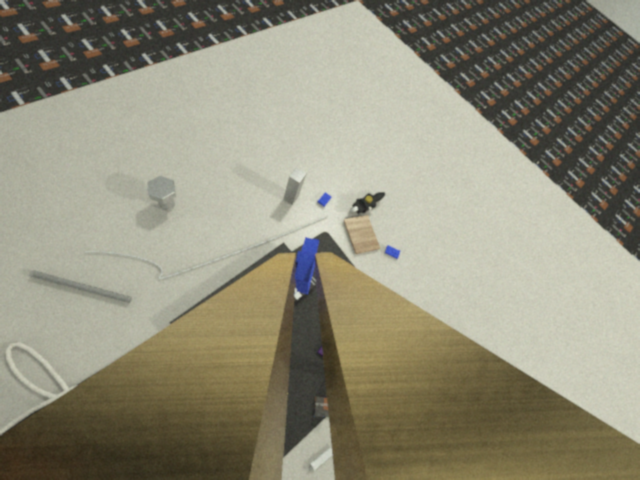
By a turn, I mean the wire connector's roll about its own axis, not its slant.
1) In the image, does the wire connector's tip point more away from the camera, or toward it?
Away

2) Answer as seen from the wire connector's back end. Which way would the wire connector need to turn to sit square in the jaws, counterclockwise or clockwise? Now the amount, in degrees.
15° counterclockwise

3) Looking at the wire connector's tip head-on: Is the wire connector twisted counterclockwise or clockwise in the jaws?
Counterclockwise

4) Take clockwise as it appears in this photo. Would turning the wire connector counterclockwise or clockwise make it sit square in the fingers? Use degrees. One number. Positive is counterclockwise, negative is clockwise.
15
